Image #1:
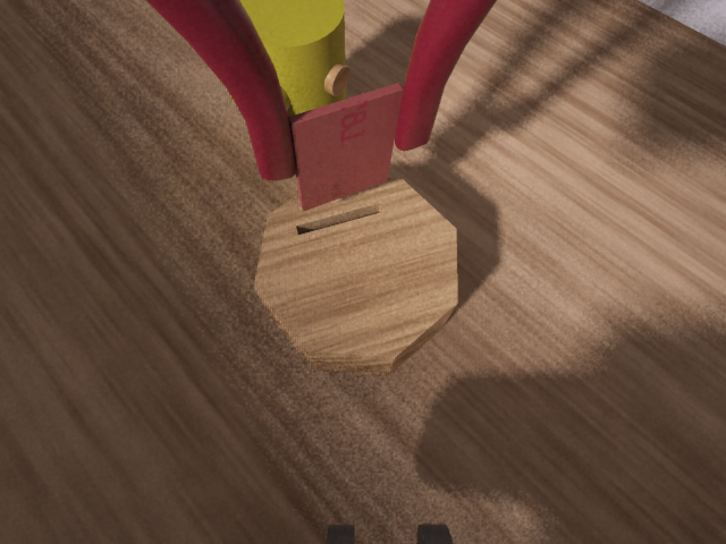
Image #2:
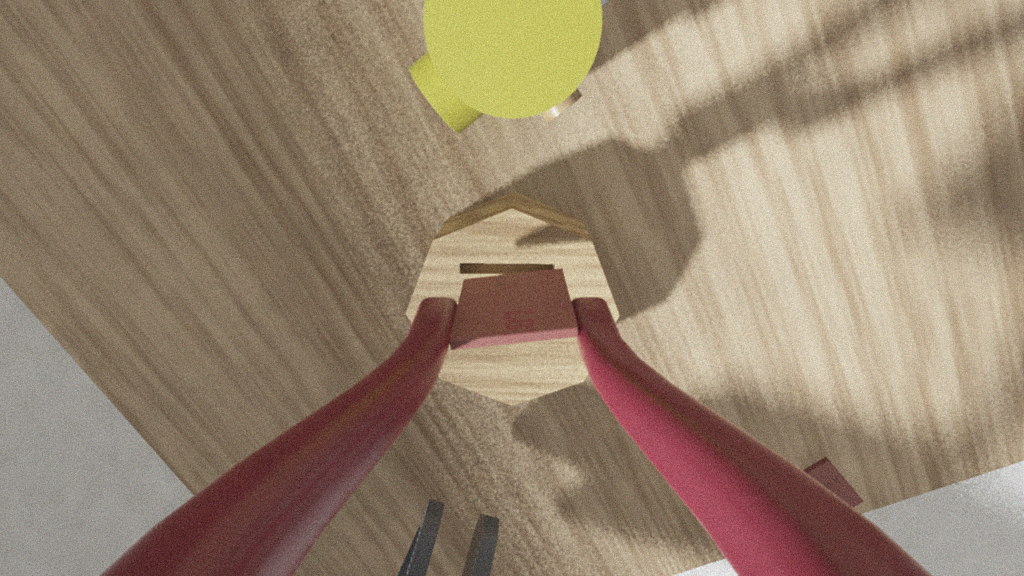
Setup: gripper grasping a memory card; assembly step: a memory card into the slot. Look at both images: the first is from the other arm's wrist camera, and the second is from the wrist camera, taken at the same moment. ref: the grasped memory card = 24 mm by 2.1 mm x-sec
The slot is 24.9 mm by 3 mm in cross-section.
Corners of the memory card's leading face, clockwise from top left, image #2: (463, 278), (562, 267), (563, 275), (465, 286)

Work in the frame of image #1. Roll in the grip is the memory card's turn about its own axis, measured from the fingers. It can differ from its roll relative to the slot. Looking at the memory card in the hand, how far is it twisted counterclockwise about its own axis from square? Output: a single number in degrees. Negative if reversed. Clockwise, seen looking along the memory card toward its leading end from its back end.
+7
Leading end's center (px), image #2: (513, 277)

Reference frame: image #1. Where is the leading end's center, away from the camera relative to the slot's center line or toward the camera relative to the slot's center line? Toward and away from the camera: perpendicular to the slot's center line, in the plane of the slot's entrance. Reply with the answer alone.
Away

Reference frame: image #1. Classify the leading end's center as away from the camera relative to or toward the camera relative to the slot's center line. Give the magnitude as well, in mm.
Away, 2 mm
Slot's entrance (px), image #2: (507, 268)
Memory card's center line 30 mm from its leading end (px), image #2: (513, 334)
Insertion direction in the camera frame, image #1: [-0.01, 0.42, 0.91]
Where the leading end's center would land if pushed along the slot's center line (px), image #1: (345, 213)
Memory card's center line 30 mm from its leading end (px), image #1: (346, 109)

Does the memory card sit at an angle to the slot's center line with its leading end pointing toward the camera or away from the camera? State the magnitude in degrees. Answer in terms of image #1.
Away, 1°

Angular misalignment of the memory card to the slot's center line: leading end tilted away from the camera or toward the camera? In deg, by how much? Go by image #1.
Away, 1°
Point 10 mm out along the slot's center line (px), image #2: (505, 281)
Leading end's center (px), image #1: (344, 193)

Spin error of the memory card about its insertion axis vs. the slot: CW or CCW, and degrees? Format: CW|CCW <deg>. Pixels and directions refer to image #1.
CCW 7

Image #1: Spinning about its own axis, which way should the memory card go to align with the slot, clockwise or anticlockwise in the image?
It should go clockwise.
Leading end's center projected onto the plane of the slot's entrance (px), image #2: (514, 264)
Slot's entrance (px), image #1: (339, 218)

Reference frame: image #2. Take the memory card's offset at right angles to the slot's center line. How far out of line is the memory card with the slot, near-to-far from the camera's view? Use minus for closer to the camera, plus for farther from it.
-1 mm
